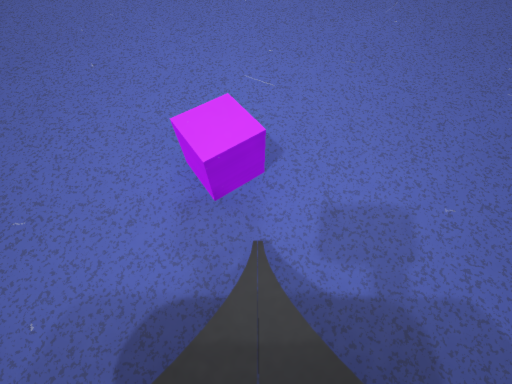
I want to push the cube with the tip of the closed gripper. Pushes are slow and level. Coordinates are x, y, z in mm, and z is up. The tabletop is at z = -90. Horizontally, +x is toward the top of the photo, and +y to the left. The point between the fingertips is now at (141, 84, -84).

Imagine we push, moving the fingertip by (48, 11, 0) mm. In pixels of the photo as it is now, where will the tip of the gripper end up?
(239, 163)

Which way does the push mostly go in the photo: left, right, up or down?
up

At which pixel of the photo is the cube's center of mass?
(221, 147)

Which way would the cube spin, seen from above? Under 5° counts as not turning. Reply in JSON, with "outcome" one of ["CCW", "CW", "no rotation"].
{"outcome": "CCW"}

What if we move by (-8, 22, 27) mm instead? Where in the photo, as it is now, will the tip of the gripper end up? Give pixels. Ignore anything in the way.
(196, 237)
